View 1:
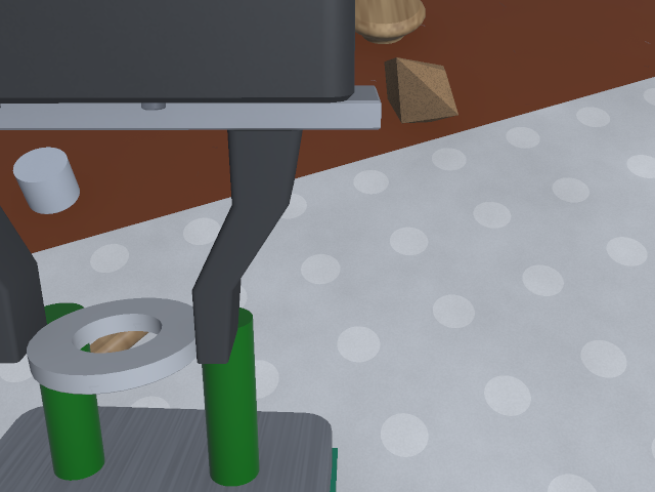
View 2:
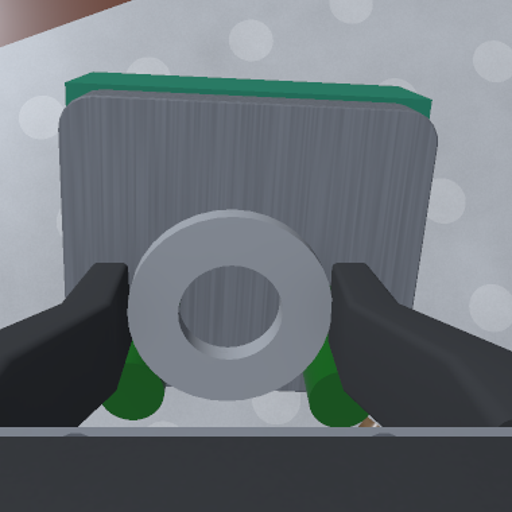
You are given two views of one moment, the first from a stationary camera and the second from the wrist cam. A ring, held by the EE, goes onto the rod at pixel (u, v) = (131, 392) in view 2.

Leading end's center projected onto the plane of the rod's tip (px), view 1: (121, 359)
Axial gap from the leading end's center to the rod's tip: 3 mm
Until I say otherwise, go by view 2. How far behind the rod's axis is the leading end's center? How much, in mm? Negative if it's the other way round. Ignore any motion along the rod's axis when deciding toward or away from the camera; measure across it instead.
-27
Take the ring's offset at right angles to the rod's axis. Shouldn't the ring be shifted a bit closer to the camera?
No
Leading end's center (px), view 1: (120, 350)
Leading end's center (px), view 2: (229, 302)
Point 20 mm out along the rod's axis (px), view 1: (221, 251)
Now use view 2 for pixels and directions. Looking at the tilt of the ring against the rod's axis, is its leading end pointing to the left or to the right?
Left
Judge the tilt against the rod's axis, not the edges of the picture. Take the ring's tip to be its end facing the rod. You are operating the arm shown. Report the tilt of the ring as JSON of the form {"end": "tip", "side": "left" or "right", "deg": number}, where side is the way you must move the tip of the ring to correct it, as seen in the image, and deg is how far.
{"end": "tip", "side": "right", "deg": 3}
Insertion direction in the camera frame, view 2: [0.00, -0.31, 0.95]
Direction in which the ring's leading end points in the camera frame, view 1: [0.05, 0.94, 0.33]
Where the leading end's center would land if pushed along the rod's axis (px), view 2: (229, 297)
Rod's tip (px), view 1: (225, 317)
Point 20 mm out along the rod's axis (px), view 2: (115, 450)
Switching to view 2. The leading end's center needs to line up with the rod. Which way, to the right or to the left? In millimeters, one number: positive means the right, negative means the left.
-19
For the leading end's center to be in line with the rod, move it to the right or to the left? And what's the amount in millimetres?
19 mm left
